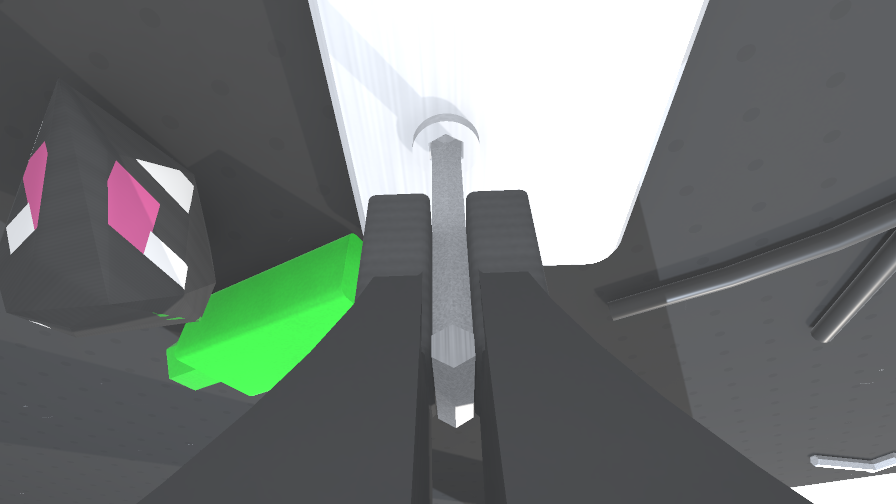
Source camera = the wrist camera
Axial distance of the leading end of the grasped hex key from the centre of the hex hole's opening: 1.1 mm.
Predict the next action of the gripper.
It's lined up and straight, so guide it straight in.
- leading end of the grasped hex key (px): (446, 154)
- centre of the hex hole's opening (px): (446, 151)
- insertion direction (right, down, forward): [-0.02, -0.74, 0.67]
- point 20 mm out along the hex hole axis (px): (448, 220)
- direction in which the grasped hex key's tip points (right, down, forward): [-0.02, -0.74, 0.67]
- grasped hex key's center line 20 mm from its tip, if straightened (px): (448, 224)
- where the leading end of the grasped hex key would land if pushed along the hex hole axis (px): (446, 151)
